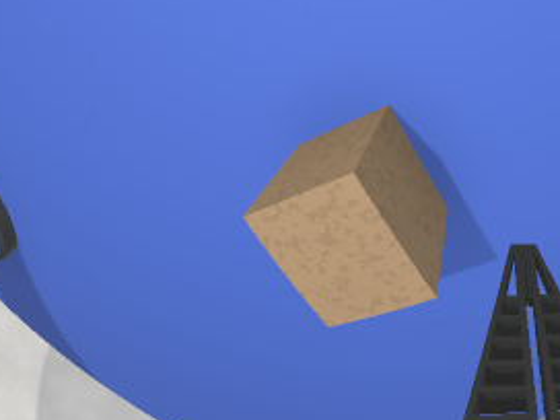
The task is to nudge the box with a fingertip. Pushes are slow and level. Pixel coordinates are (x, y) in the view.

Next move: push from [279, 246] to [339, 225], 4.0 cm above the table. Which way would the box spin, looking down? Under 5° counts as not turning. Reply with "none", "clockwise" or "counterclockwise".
none
